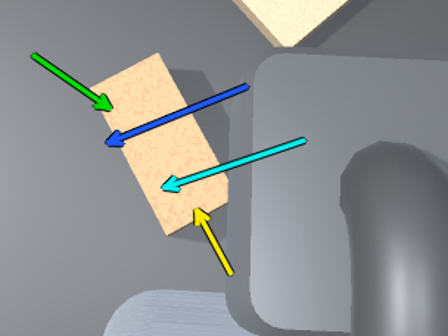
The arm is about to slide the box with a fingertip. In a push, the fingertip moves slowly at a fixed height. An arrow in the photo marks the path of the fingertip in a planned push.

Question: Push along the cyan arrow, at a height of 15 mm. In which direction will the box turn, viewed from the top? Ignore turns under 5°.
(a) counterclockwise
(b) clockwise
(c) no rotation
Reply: b
